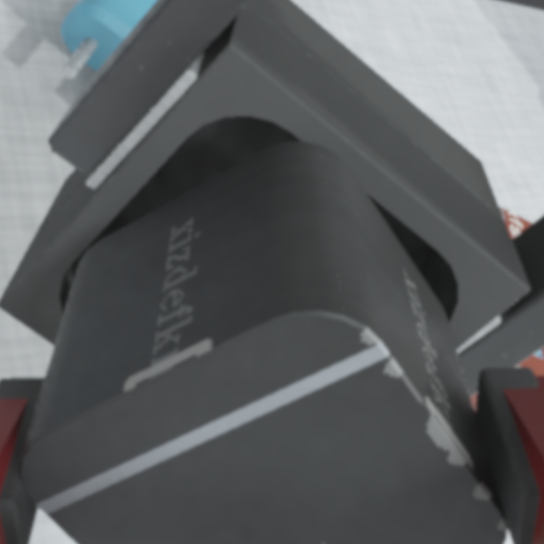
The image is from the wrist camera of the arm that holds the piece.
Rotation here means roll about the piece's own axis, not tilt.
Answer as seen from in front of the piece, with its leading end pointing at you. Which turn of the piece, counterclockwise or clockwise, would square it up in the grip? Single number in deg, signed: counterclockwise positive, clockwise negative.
31
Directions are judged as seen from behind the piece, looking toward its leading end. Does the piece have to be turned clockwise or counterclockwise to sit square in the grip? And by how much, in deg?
31° clockwise
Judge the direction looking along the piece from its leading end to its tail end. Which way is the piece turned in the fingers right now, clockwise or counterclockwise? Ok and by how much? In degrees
31° clockwise
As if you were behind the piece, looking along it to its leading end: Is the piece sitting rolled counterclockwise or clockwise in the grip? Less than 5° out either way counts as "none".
counterclockwise
